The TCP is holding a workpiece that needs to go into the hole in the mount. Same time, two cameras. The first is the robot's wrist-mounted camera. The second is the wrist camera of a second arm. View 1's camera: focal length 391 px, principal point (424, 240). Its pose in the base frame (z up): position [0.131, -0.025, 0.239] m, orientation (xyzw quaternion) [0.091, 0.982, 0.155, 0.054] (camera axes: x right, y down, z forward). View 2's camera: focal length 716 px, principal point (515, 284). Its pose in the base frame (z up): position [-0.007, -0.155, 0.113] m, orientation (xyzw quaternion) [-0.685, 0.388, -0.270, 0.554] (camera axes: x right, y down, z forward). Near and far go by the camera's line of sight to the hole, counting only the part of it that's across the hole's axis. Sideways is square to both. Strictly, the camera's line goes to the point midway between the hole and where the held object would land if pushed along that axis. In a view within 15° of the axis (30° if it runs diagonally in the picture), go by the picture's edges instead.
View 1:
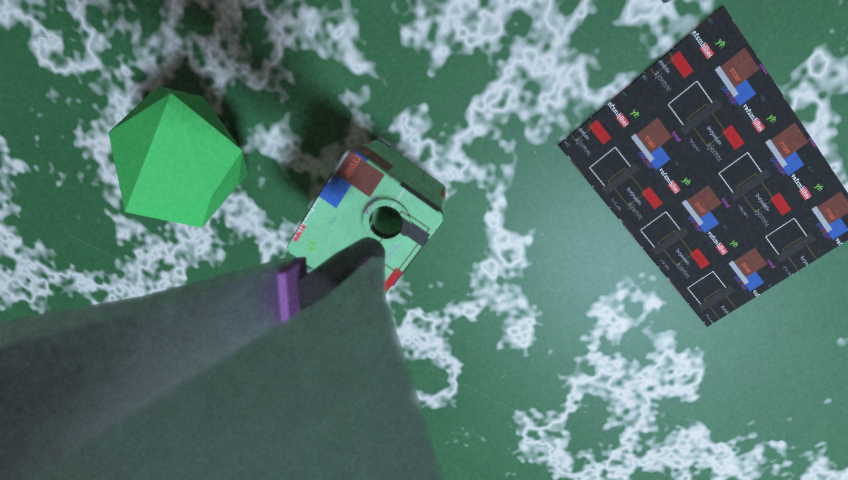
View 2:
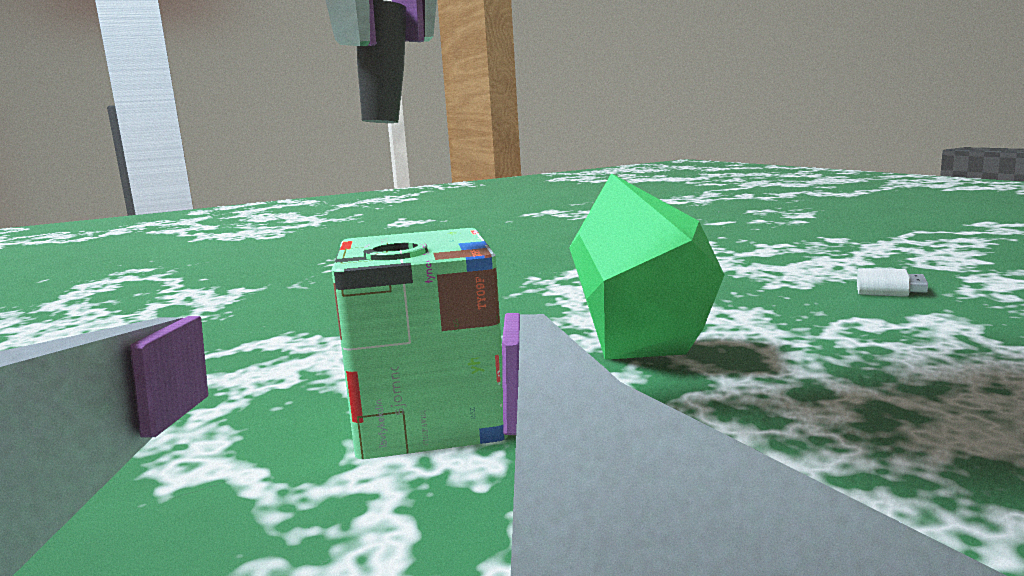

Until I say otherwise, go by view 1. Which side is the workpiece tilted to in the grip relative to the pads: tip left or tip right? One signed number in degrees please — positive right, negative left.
12.2
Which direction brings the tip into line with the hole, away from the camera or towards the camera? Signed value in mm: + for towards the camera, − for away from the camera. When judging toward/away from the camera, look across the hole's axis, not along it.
-2
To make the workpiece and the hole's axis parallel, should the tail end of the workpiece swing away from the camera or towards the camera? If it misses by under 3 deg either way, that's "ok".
towards
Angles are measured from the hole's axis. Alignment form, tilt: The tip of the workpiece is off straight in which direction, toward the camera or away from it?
The tip is off straight by 4.6° toward the camera.
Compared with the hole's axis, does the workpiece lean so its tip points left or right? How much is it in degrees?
right, 6.7 deg
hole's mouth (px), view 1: (385, 222)
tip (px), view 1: (369, 253)
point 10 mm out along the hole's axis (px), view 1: (381, 228)
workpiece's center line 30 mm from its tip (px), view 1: (332, 289)
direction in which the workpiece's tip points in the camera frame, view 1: [0.22, -0.31, 0.92]
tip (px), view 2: (380, 121)
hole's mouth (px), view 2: (395, 247)
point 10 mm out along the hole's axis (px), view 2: (392, 218)
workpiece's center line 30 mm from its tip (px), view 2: (381, 26)
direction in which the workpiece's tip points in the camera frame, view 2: [-0.04, 0.99, 0.14]
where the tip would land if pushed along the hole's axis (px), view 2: (393, 248)
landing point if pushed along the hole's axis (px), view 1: (389, 220)
